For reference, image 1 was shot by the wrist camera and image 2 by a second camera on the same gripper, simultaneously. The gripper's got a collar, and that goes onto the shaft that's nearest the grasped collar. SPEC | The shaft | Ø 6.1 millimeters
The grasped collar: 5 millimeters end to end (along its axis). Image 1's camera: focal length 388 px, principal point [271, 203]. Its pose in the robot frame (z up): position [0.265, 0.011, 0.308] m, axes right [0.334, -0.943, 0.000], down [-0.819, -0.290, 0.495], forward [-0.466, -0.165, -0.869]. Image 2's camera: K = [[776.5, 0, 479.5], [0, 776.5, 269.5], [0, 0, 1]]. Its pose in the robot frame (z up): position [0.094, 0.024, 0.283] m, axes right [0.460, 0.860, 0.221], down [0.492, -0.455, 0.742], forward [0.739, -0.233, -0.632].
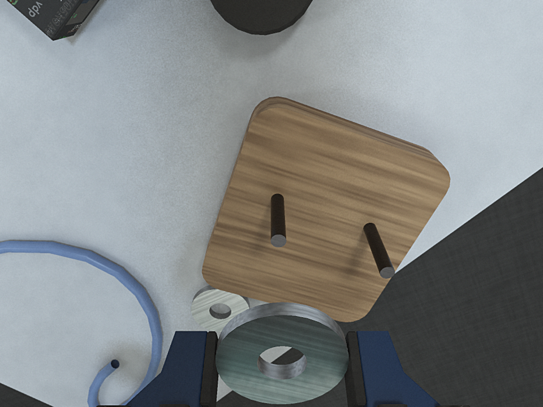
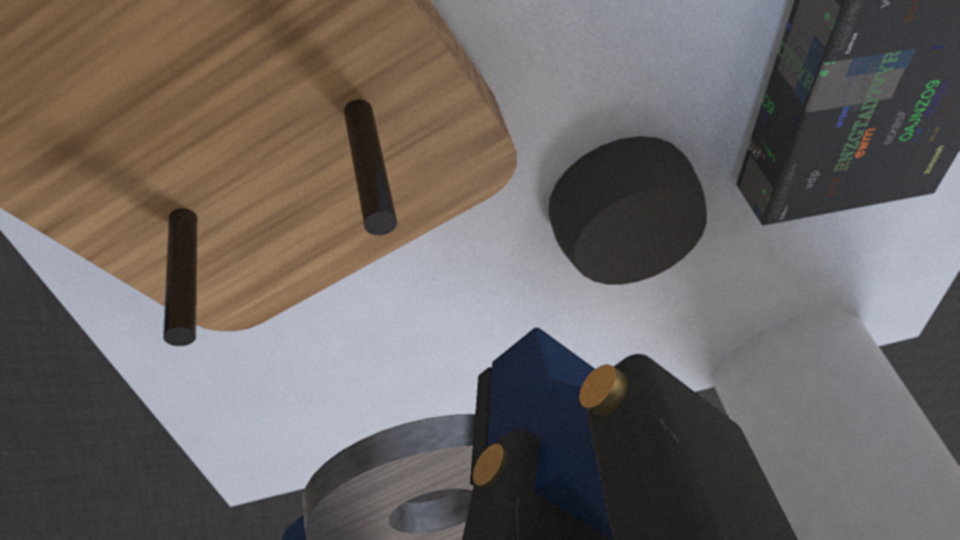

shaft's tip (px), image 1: [278, 241]
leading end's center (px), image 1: [281, 349]
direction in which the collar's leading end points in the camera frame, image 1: [0.00, -0.49, 0.87]
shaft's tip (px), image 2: [380, 223]
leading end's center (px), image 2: [430, 480]
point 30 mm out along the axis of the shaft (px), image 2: [407, 359]
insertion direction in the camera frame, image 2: [-0.22, -0.74, 0.63]
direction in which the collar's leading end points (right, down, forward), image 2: [-0.22, -0.74, 0.63]
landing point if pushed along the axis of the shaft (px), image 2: [379, 223]
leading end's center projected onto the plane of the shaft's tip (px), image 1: [278, 241]
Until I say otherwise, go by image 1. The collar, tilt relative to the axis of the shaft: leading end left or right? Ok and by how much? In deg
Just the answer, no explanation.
0°
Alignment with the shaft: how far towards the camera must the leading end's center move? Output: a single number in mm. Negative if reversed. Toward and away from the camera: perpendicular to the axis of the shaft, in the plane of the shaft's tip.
0.2
